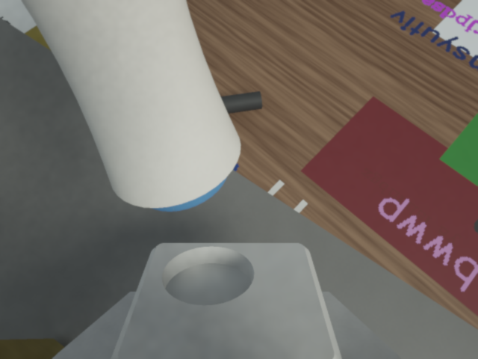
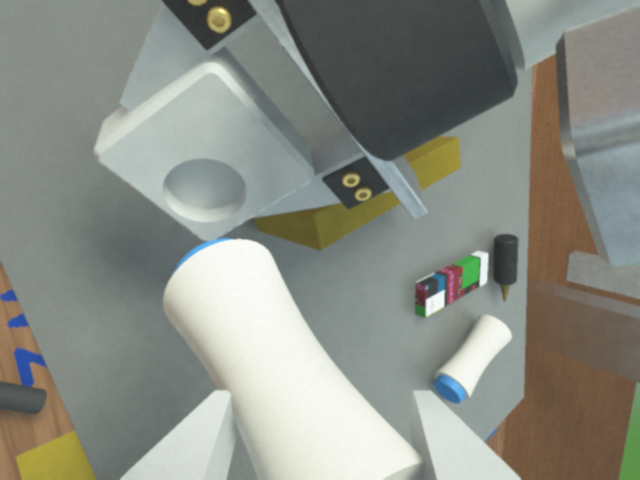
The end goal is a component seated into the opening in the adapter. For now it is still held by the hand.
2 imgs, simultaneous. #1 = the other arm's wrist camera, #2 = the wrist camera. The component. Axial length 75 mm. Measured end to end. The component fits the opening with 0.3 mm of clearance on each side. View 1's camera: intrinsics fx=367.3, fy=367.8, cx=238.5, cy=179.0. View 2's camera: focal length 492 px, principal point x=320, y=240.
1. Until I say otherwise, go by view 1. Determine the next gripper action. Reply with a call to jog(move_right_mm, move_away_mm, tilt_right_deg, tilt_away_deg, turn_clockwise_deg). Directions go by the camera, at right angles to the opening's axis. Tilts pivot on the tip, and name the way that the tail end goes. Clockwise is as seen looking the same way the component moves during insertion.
jog(5.5, -2.0, 13, 20, 0)
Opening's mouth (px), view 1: x=208, y=272
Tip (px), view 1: x=182, y=174
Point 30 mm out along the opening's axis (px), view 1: x=204, y=176
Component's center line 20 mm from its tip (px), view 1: x=155, y=110
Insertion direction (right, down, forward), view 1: [0.00, 0.92, 0.40]
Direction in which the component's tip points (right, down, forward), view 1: [0.19, 0.70, 0.69]
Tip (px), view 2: x=213, y=273
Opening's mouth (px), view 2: x=205, y=192
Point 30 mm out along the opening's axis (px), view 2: x=202, y=261
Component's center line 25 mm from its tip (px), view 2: x=250, y=334
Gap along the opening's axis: 30 mm
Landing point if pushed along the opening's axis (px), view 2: x=214, y=204
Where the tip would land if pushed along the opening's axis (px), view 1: x=188, y=269
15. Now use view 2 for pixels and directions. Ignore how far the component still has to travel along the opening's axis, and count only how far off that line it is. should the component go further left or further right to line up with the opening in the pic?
further left
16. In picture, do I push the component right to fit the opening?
No
